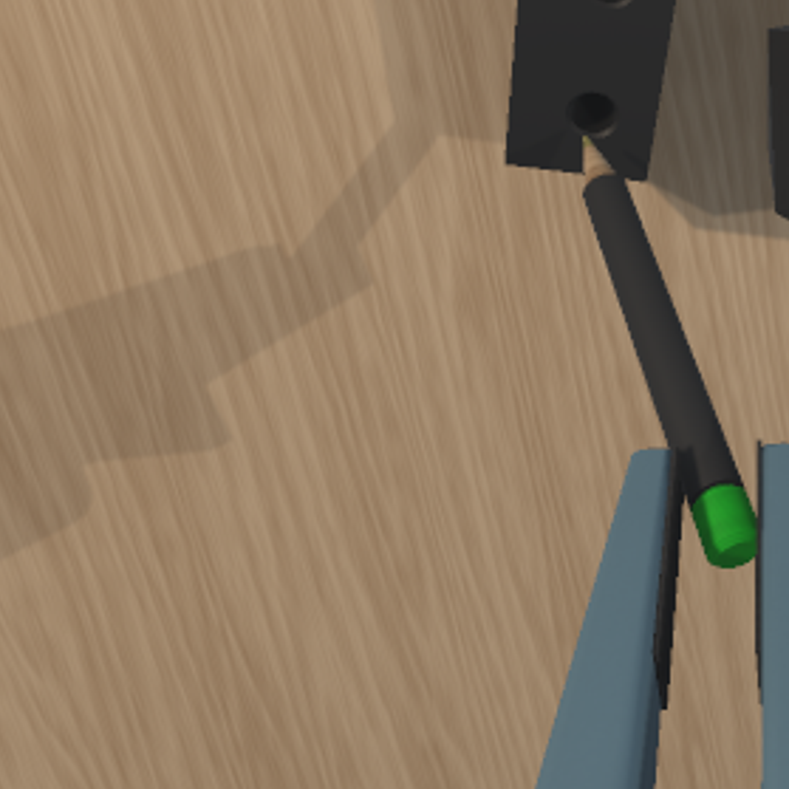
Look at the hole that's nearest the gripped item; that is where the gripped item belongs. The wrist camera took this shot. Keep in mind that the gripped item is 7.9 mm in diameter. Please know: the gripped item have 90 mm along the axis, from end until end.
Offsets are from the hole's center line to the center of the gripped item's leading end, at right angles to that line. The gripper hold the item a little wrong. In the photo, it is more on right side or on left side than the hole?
Left side
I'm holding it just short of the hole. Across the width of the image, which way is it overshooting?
To the left.
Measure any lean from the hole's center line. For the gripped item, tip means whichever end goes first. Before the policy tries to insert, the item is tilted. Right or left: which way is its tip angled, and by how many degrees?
Left, 16.8 degrees
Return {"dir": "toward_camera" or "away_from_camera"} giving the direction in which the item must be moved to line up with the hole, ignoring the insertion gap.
{"dir": "toward_camera"}
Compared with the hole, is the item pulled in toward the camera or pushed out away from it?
Pushed out
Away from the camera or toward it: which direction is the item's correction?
Toward the camera.
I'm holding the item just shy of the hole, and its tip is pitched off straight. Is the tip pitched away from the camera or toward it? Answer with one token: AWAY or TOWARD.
TOWARD
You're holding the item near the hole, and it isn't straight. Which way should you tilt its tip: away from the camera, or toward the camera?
away
